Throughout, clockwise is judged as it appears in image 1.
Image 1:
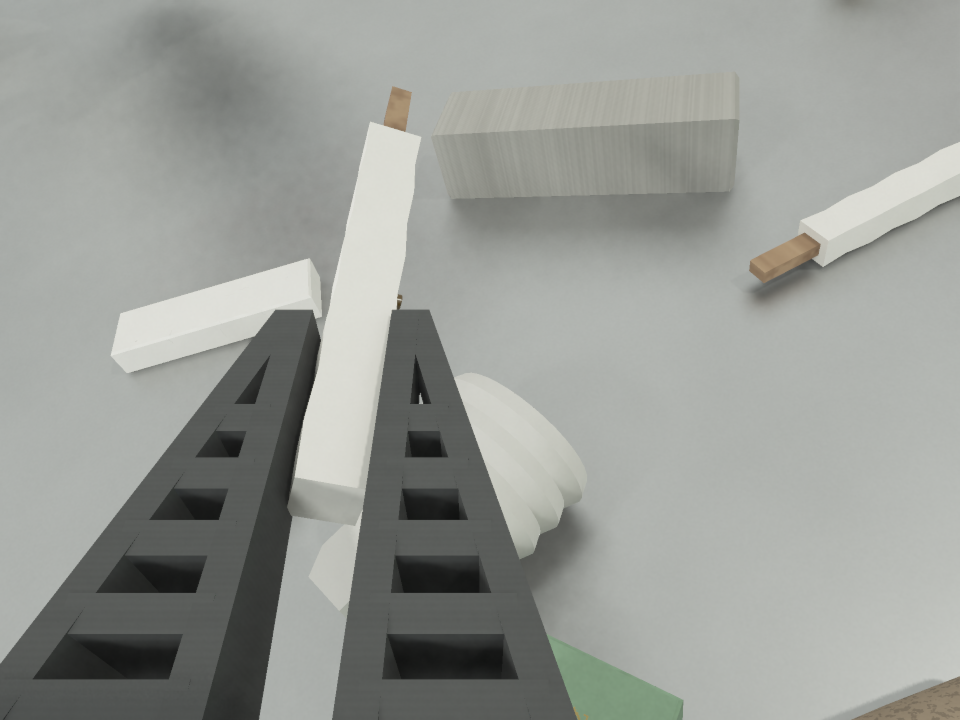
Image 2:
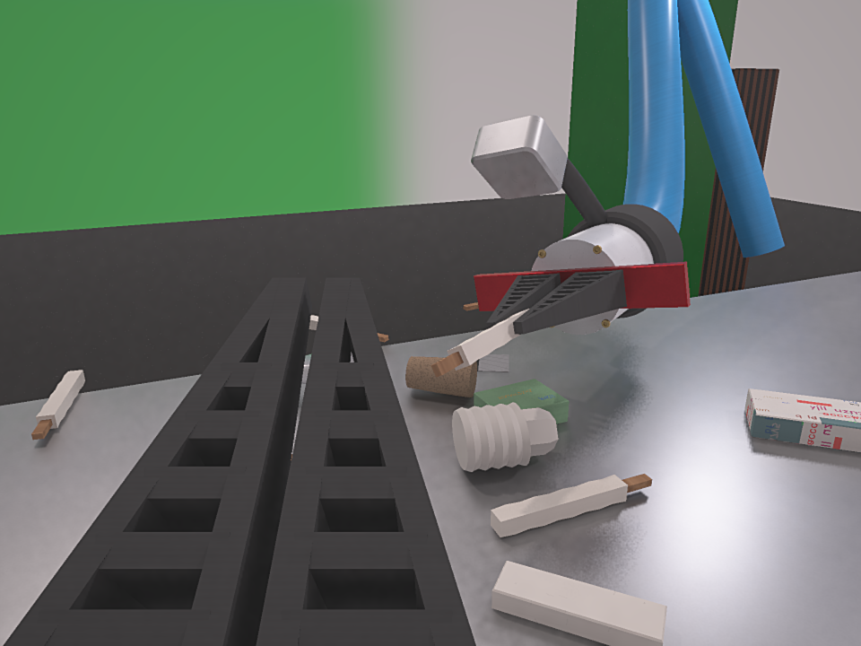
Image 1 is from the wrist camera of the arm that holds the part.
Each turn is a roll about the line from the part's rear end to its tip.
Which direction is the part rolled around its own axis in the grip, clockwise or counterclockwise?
Clockwise
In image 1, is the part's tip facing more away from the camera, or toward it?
Away
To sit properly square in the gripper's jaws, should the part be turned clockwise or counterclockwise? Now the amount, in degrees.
Counterclockwise, 19 degrees
